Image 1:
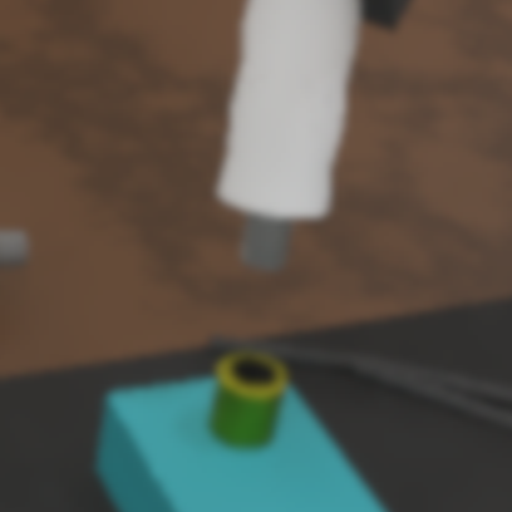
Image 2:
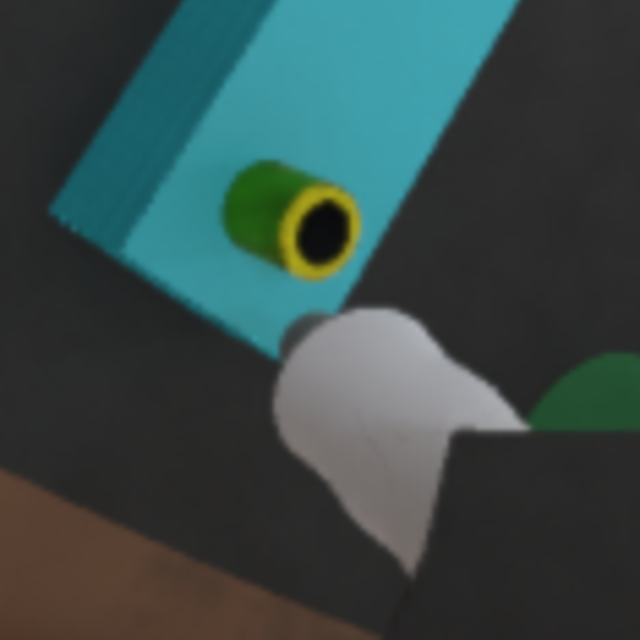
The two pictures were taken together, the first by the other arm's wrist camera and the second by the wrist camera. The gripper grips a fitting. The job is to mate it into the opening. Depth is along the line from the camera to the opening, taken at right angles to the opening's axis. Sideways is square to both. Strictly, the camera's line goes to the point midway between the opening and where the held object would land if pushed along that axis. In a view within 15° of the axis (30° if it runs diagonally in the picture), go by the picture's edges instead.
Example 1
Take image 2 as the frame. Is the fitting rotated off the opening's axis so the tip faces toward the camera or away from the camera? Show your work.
Tip at (310, 342)
20 mm back along its center line: (417, 448)
If it were straight, that would be at (460, 415)
The difference has a component of 20.0 px toward the camera
At about 8.48 px/mm, that's 20.0 / 8.48 = 2.4 mm
Its back end leans asin(2.4 / 20) = 7° that way, so its tip points away from the camera
Answer: Away

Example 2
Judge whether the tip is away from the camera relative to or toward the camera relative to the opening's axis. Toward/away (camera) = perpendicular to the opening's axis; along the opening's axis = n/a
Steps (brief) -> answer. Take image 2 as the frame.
Image 2: tip at (310, 342), opening at (323, 233)
Image 1: tip at (262, 262), opening at (253, 372)
Let g be the gap along the axis, d the offset away from image 2's camera, and s the offset downward in image 2
s ≈ 9.8 mm
In image 2 it looks 2.7 mm out along the axis: 0.66 g + 0.75 d - 0.03 s = 2.7
In image 1 it looks 15.4 mm out along the axis: 0.82 g - 0.37 d + 0.44 s = 15.4
Solving: g = 11.0 mm, d = -5.7 mm
Answer: Toward

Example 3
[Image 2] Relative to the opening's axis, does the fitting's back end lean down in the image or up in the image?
Down

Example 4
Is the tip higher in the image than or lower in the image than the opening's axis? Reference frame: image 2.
Lower
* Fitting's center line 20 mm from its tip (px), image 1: (285, 125)
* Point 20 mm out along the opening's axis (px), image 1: (279, 250)
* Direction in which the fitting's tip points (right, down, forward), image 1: [-0.13, 0.94, 0.32]
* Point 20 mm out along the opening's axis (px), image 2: (461, 291)
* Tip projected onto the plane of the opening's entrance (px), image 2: (239, 305)
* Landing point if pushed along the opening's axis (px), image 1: (249, 326)

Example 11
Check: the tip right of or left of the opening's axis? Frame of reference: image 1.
Left

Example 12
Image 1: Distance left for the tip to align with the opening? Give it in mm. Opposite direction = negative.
-1.9
